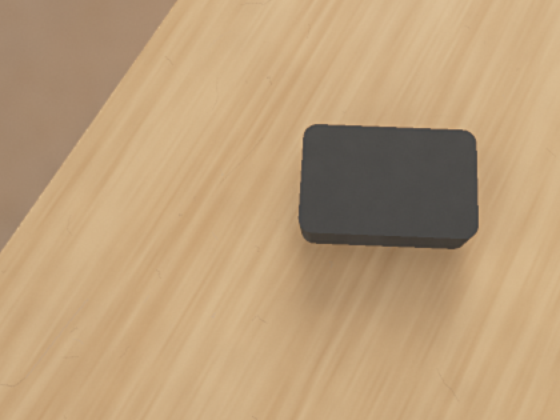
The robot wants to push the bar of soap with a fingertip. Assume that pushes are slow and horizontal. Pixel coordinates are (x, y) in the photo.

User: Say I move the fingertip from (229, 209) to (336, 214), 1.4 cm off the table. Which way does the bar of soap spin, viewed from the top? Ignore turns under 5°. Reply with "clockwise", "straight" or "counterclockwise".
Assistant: counterclockwise
